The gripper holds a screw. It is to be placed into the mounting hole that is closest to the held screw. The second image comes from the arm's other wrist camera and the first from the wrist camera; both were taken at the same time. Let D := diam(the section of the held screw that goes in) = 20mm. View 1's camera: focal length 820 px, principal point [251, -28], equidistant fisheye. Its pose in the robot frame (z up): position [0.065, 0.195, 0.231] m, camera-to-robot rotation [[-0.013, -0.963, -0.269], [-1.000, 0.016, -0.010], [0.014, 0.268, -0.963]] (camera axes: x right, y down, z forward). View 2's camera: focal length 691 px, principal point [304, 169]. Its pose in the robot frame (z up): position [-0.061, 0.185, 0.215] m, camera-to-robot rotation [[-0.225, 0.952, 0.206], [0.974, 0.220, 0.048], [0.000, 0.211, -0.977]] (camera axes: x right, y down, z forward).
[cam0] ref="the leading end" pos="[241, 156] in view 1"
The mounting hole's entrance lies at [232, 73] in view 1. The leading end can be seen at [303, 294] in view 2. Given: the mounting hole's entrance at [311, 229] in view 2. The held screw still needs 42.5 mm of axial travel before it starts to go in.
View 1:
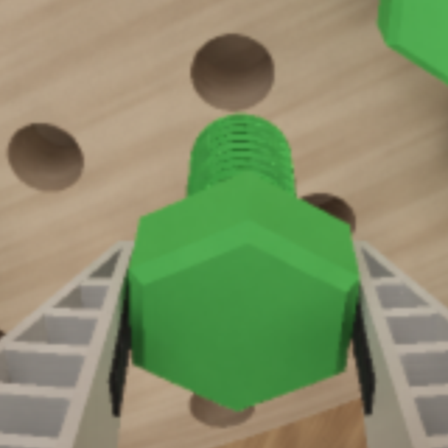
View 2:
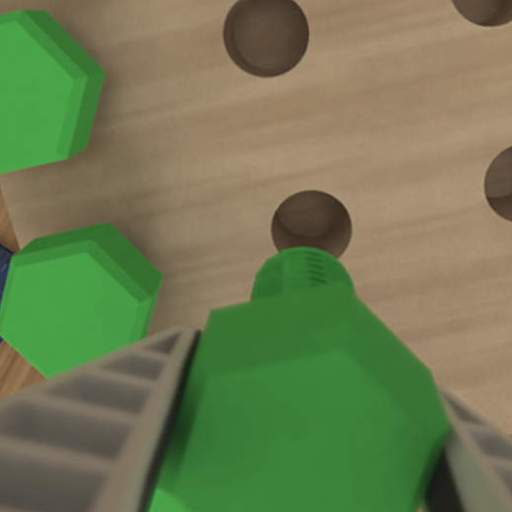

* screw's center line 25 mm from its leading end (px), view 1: [241, 227]
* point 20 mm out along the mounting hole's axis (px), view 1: [232, 108]
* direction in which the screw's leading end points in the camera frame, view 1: [-0.01, -0.27, 0.96]
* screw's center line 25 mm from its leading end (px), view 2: [303, 356]
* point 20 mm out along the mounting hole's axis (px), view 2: [312, 256]
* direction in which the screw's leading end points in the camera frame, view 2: [0.00, -0.21, 0.98]
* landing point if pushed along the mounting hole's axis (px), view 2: [303, 228]
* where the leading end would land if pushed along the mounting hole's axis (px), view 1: [240, 72]
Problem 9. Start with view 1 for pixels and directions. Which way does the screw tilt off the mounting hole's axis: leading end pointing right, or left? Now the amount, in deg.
0°
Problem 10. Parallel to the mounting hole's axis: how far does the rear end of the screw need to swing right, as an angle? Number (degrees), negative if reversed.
0
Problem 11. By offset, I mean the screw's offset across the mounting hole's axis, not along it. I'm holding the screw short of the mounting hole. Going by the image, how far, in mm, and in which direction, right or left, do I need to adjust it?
2 mm, left
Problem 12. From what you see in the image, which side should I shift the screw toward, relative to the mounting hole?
The left
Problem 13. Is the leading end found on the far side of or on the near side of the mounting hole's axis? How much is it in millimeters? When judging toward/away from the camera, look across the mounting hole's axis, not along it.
0 mm
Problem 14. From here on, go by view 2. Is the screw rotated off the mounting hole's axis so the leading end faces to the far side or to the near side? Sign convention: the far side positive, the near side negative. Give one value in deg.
0
